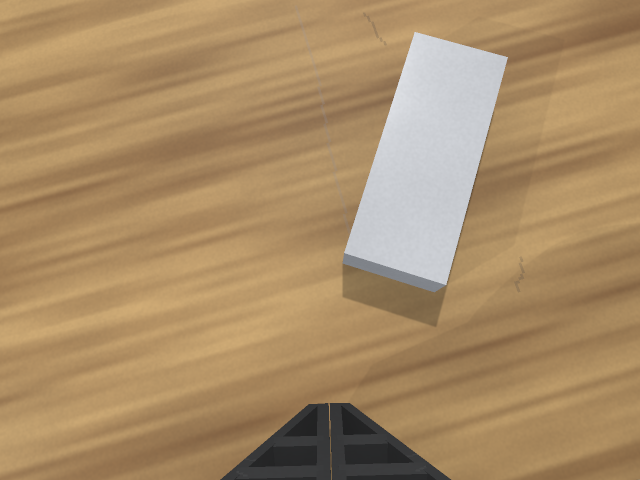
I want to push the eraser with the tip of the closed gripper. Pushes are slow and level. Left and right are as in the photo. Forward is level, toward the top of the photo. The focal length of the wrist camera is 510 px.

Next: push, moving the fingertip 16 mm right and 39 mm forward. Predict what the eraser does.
It slides along with almost no turn.

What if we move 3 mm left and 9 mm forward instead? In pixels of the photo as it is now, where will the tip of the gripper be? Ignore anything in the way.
(315, 372)
